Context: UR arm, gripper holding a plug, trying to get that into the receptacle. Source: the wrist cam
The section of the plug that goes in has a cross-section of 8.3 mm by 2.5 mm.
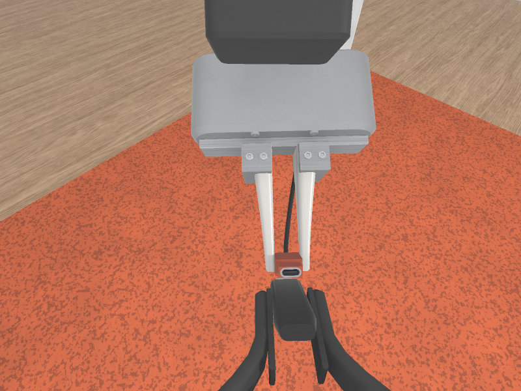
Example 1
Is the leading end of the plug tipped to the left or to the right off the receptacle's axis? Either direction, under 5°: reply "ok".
ok

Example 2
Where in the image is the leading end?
(284, 280)

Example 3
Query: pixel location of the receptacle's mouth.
(290, 272)

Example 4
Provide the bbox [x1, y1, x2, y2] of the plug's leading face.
[275, 277, 292, 283]

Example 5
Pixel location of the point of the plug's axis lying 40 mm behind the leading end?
(295, 323)

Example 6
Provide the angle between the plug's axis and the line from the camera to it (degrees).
20°

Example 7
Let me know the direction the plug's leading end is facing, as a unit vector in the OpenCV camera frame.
[0.00, -0.02, 1.00]

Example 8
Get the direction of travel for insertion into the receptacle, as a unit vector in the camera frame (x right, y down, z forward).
[0.00, -0.02, 1.00]

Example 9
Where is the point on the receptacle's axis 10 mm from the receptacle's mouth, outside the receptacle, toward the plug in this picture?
(293, 279)

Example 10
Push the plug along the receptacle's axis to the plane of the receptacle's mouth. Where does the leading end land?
(282, 274)
